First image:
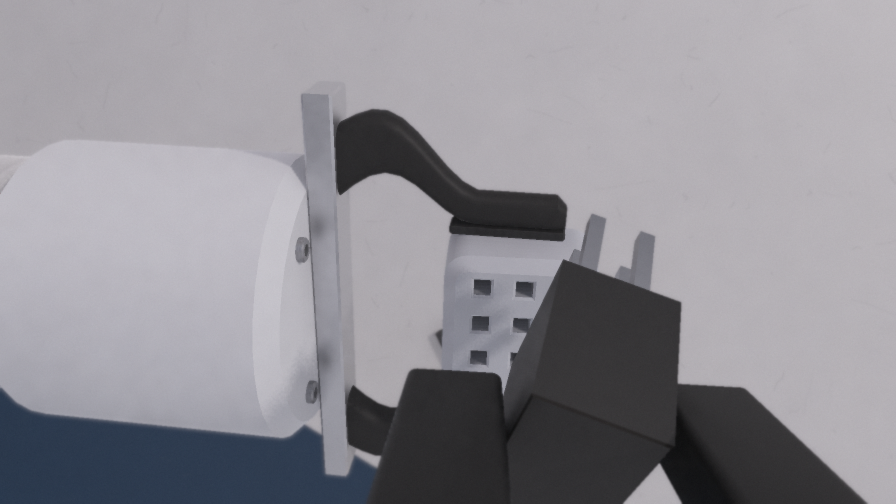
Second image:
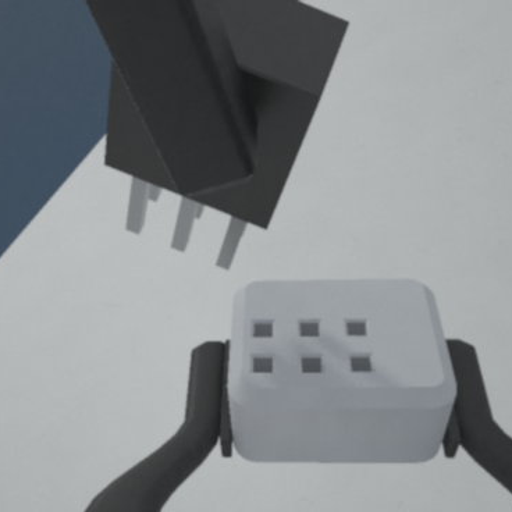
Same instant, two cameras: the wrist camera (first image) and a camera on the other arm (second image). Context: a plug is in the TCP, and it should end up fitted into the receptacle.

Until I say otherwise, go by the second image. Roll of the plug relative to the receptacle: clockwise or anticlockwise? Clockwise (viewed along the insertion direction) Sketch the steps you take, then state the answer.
Across its tip, its midline runs from (137, 208) to (237, 248)
Matched to the receptacle, that would run from (133, 218) to (240, 238)
So it's rolled about 14° clockwise
=> Clockwise

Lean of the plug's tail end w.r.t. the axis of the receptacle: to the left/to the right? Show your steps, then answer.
Tip at (187, 228)
30 mm back along its center line: (223, 85)
If it were straight, that would be at (164, 53)
The difference has a component of 59.2 px to the right
At about 7.39 px/mm, that's 59.2 / 7.39 = 8.0 mm
Its tail end leans asin(8.0 / 30) = 15° that way, so its tip points to the left
=> Right

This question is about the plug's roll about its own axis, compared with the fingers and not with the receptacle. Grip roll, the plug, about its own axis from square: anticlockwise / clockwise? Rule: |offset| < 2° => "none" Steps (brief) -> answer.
Across its tip, its midline runs from (137, 208) to (237, 248)
Square in the fingers, that would run from (133, 216) to (239, 239)
So it's rolled about 13° clockwise
=> Clockwise

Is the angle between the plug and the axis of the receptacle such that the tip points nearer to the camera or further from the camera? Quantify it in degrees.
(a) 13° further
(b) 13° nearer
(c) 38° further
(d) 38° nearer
a

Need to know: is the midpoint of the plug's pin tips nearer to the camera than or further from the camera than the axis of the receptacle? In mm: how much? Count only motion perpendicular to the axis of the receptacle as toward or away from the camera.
Further, 16.5 mm

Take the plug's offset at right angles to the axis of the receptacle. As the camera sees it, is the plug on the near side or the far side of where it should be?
the far side
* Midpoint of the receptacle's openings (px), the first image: (500, 325)
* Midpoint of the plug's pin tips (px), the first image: (601, 264)
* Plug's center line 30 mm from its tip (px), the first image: (576, 409)
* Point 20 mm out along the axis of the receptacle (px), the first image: (501, 386)
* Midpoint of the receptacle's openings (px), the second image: (310, 344)
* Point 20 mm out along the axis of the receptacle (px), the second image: (314, 251)
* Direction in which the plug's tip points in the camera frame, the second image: [-0.23, 0.50, 0.84]
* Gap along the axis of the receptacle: 13.1 mm
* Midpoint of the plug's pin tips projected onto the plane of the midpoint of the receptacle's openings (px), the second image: (195, 285)
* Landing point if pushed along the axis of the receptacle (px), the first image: (591, 232)

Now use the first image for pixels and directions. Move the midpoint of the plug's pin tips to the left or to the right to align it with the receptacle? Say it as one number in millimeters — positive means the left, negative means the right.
+19.2

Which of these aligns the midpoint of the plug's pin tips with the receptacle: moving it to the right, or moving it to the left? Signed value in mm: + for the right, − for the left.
-19.2

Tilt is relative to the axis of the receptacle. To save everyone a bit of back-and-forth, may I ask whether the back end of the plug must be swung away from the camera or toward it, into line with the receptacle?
Toward

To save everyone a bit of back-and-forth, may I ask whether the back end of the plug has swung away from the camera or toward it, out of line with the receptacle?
Away
